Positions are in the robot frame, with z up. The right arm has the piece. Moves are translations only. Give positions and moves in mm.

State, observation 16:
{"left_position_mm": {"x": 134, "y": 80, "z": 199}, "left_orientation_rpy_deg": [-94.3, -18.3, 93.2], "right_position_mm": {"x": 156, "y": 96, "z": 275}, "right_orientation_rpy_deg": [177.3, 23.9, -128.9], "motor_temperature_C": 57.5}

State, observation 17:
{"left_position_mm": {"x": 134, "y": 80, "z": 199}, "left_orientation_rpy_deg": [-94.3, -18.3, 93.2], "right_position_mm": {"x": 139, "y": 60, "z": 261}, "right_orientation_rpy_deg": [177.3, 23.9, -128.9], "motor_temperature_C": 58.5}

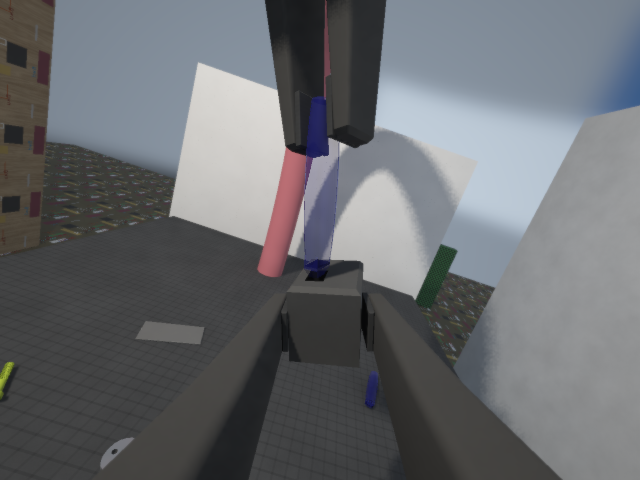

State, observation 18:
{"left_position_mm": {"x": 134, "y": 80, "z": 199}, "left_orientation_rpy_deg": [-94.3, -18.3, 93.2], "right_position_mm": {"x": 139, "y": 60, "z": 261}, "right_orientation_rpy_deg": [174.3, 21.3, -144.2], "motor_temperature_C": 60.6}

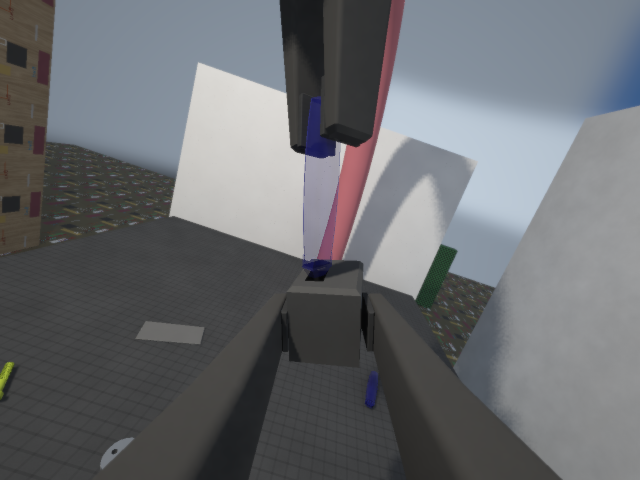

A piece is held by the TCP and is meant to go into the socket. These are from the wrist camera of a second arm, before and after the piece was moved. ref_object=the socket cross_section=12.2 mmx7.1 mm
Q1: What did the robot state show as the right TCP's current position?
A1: {"x": 139, "y": 60, "z": 261}
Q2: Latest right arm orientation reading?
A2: [174.3, 21.3, -144.2]
